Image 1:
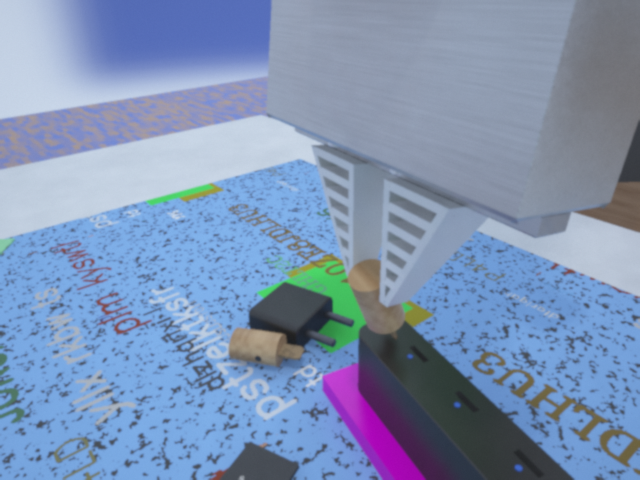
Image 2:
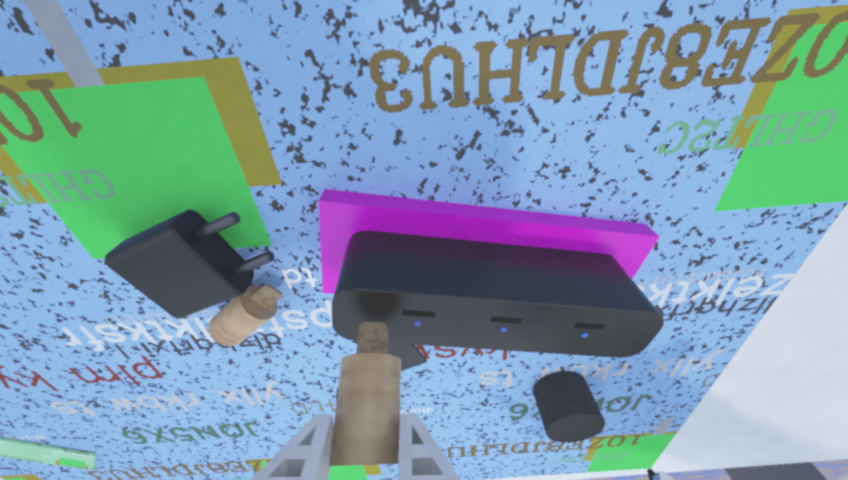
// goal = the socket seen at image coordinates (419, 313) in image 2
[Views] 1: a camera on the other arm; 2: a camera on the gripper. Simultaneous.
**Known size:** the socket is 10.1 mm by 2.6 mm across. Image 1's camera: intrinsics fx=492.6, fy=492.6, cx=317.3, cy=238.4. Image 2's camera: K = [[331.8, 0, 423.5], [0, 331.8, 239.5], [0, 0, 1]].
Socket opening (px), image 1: [418, 353]
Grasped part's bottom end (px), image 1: [391, 334]
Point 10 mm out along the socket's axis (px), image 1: [420, 333]
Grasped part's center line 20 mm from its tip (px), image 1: [379, 302]
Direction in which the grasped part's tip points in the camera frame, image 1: [0.33, 0.72, 0.61]
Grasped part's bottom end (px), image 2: [373, 322]
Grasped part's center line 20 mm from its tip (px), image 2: [369, 394]
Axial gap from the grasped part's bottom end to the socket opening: 1.6 mm
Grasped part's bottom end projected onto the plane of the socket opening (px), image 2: [374, 318]
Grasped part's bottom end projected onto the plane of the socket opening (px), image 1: [391, 337]

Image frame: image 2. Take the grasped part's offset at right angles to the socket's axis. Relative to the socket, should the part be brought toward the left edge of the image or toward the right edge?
It should be brought toward the right edge.

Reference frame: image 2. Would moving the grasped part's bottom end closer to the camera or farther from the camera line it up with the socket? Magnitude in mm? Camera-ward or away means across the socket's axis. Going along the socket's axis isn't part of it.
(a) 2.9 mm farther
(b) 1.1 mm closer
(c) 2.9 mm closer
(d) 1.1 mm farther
c

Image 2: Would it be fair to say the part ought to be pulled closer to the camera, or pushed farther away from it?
pulled

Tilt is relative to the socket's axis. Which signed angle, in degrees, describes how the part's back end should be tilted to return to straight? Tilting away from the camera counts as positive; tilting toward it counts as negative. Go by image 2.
-21°

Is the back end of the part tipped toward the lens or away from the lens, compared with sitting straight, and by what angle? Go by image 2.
Away from the lens, 21°

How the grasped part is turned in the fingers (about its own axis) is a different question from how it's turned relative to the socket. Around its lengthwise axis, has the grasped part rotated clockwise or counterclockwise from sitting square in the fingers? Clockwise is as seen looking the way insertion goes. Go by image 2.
Clockwise
